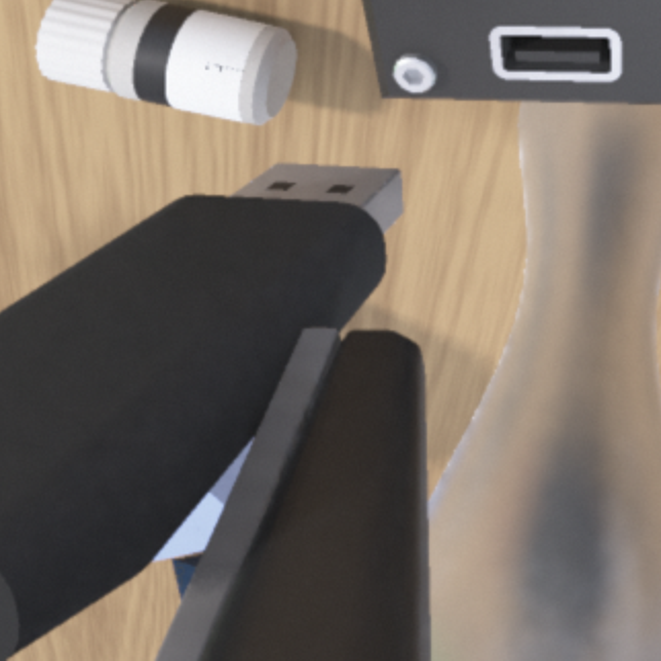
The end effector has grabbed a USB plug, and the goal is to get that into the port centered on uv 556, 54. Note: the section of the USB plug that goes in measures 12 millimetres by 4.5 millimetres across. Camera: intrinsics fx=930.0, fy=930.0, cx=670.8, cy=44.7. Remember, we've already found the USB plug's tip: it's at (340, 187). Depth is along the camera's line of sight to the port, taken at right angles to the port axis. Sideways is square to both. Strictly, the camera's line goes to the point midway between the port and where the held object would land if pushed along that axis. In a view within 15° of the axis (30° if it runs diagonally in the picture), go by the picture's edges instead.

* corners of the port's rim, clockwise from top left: (498, 34), (610, 36), (612, 73), (502, 71)
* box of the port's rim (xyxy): [498, 34, 612, 73]
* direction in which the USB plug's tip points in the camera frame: [0.08, -0.22, 0.97]
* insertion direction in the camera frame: [0.03, -0.55, 0.84]
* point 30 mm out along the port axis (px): (509, 248)
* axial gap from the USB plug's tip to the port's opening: 23 mm
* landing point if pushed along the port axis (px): (406, 52)
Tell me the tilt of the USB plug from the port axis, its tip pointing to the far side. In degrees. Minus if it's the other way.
18
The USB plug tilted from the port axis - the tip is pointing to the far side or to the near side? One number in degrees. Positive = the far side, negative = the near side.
18
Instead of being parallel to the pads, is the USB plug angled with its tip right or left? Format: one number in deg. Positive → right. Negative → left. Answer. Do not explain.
3
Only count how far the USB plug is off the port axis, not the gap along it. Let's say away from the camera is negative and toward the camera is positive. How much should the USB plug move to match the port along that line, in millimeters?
+7 mm
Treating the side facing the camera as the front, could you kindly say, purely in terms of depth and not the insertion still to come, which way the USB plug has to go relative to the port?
Toward the front
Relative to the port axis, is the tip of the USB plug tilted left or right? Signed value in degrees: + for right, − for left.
11
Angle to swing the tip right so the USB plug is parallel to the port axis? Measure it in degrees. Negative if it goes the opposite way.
-11
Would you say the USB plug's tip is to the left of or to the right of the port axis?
left
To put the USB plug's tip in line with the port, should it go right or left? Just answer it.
right
